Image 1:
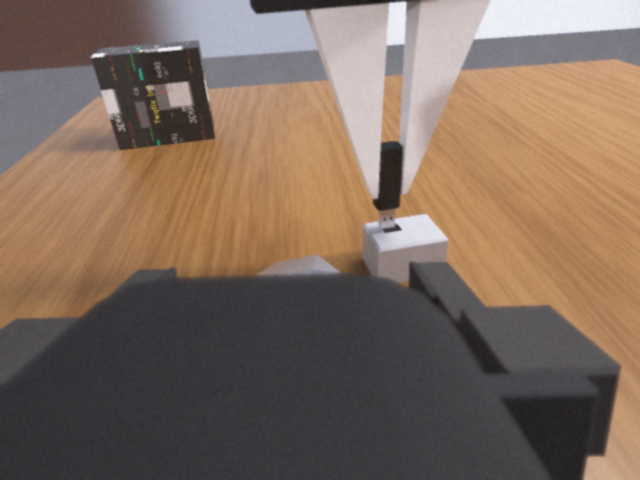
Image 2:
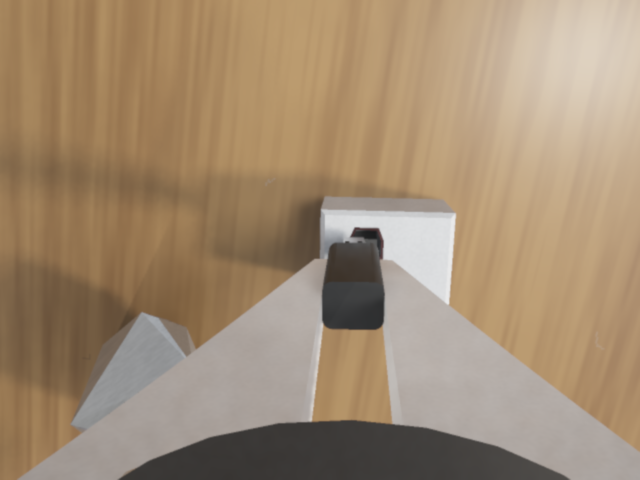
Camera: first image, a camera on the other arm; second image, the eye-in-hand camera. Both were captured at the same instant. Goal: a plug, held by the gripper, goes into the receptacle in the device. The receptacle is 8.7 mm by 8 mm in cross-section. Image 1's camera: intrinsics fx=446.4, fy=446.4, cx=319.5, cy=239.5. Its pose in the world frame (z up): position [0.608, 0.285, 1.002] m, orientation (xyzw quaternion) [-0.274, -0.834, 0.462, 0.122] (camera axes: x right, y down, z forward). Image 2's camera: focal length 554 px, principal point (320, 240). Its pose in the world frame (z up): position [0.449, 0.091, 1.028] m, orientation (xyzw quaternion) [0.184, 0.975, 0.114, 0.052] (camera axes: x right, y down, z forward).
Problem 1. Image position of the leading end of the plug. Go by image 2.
(353, 249)
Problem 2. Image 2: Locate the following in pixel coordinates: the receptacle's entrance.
(366, 243)
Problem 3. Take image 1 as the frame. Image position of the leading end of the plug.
(385, 224)
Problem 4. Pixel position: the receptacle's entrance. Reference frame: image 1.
(390, 227)
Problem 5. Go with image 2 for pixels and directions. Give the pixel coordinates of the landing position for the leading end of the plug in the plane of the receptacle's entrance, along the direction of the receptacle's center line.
(353, 246)
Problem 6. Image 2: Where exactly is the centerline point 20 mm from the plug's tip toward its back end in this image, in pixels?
(353, 270)
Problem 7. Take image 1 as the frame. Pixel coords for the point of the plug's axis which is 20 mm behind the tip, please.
(386, 192)
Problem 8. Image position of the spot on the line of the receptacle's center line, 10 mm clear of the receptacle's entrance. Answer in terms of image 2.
(366, 252)
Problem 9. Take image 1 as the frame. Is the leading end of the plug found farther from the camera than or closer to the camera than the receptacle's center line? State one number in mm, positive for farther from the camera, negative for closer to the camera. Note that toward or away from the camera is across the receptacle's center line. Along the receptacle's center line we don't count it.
-2
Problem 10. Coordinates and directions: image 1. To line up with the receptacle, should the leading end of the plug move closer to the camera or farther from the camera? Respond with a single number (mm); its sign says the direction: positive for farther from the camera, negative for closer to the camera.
2
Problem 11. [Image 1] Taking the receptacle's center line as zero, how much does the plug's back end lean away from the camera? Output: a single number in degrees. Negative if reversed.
0.0
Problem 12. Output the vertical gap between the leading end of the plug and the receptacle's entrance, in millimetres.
3
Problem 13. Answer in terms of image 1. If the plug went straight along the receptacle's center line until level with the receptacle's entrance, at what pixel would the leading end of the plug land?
(385, 229)
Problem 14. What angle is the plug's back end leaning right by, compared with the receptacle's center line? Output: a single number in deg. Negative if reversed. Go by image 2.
0.0
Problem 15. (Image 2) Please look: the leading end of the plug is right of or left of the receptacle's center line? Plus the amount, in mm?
4 mm left
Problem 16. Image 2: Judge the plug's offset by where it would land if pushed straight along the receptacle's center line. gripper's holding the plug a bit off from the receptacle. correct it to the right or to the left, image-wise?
to the right
